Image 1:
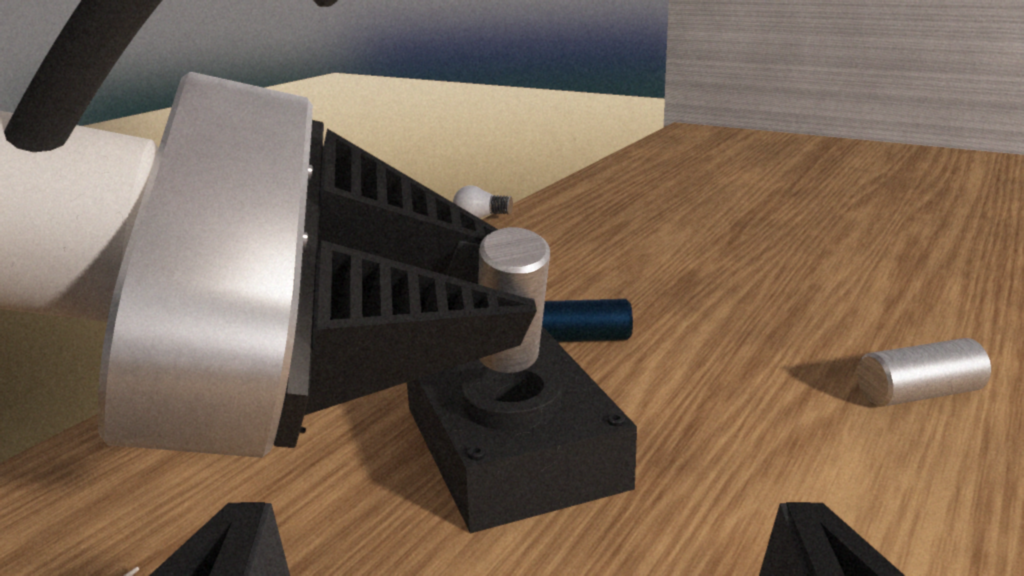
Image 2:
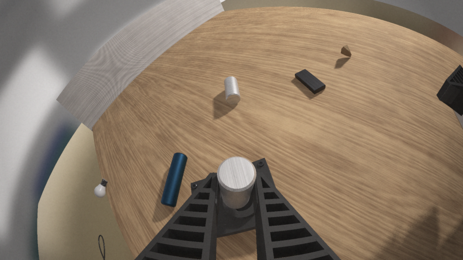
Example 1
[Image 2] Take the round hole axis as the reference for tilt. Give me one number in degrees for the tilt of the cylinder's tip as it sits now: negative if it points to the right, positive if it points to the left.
+19°
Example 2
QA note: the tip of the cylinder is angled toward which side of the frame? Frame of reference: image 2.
Left
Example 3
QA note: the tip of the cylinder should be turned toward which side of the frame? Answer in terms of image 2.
Right
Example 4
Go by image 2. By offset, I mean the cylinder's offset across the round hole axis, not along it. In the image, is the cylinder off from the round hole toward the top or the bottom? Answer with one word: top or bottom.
bottom
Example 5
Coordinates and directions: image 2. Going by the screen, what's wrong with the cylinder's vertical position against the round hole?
It's low
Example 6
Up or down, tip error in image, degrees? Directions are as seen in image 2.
Down 2°
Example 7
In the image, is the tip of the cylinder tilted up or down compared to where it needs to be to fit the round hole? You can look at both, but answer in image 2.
down
